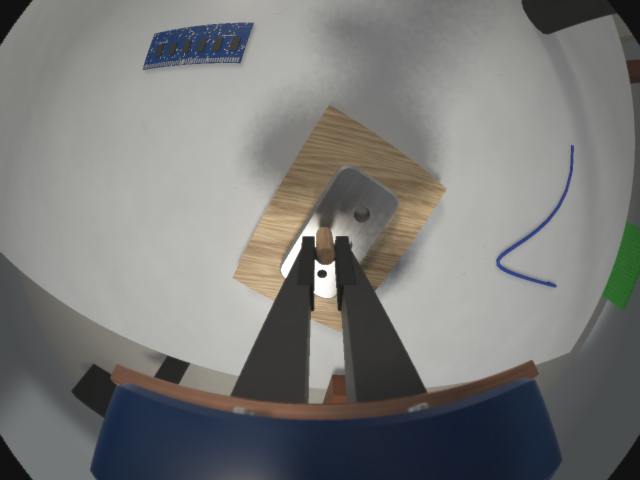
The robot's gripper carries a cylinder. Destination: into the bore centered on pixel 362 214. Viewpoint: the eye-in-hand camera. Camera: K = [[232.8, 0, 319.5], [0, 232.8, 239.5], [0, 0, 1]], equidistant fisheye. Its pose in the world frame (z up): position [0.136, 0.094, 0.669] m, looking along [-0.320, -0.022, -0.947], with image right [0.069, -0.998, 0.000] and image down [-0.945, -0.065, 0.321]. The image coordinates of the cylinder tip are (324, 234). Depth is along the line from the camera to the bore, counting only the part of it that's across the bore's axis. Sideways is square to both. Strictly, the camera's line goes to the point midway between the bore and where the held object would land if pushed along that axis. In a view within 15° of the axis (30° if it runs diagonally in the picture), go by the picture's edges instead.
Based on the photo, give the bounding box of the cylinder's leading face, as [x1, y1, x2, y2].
[317, 227, 330, 240]

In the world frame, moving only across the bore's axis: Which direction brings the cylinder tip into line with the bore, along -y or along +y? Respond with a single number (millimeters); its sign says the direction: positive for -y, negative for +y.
21.8

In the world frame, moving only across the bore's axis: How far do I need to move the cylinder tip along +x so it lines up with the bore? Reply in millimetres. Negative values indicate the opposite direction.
11.7

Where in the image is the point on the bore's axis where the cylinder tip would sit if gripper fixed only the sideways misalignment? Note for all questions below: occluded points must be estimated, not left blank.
(364, 217)

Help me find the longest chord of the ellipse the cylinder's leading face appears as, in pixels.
14

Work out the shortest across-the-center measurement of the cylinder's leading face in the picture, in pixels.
13

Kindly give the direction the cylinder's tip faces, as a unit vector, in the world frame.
[0.00, 0.00, -1.00]

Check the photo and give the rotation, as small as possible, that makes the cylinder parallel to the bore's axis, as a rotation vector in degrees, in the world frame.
[0, 0, 0]

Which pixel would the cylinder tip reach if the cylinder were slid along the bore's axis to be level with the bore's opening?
(323, 231)

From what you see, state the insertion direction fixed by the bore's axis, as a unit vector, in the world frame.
[0.00, 0.00, -1.00]

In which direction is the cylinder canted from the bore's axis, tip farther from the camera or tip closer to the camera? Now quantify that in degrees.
0.0°

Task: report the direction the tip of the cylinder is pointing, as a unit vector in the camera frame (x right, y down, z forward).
[0.00, -0.32, 0.95]

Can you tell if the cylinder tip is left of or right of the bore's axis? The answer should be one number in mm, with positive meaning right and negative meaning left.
-24.7

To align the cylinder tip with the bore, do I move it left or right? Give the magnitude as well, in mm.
24.7 mm right

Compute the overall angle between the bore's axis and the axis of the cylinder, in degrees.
0.0
